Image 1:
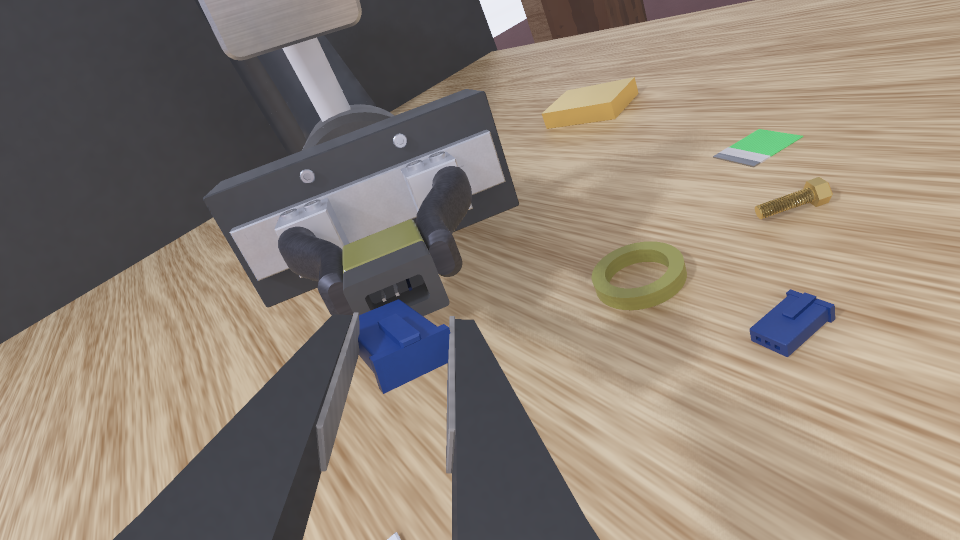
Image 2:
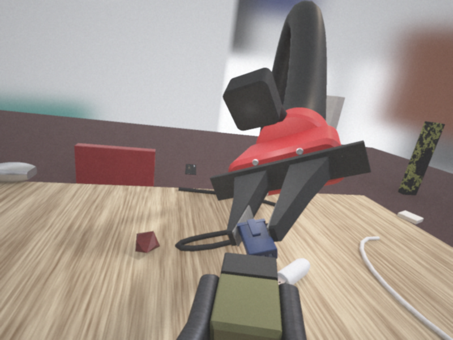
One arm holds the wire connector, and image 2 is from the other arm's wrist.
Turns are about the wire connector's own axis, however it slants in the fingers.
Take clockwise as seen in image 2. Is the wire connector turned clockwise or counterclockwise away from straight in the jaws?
Clockwise
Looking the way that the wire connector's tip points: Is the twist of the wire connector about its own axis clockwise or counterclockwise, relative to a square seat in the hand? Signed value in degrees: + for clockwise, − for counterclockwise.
-18
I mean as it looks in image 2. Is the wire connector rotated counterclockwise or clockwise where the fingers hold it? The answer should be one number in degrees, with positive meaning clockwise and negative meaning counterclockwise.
18
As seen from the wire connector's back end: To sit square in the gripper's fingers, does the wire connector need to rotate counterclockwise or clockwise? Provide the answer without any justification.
Clockwise
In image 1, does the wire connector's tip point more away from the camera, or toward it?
Away
